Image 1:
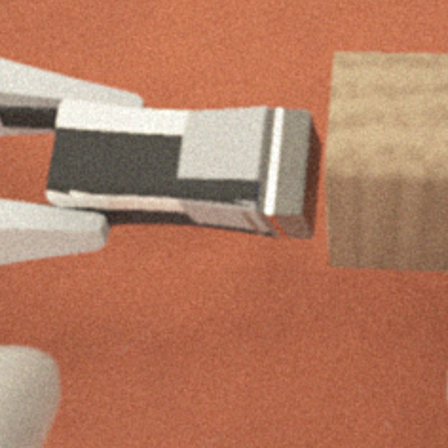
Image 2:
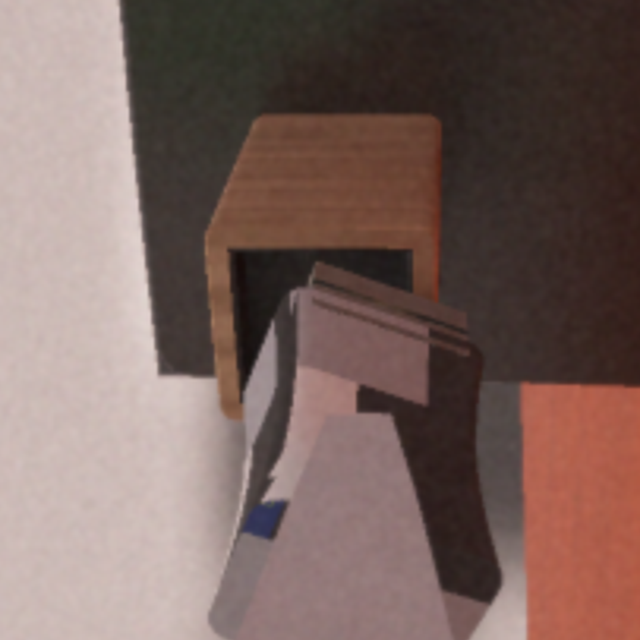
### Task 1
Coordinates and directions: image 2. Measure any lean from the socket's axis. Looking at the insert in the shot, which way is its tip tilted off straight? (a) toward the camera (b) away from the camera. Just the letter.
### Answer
a
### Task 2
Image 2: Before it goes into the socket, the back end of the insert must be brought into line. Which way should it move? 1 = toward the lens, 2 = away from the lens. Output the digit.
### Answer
1
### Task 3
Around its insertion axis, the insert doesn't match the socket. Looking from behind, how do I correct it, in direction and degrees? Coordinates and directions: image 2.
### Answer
Counter-clockwise by 22°
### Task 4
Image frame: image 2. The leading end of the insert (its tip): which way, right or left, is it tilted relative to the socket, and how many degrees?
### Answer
Left, 3°
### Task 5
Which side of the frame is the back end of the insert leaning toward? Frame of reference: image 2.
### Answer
Right
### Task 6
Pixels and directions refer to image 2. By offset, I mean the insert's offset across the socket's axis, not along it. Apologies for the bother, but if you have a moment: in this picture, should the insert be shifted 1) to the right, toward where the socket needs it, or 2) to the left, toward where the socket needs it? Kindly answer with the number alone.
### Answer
2
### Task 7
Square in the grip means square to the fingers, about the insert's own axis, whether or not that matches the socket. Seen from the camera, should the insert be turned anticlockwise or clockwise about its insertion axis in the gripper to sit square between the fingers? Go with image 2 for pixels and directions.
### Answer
Anticlockwise
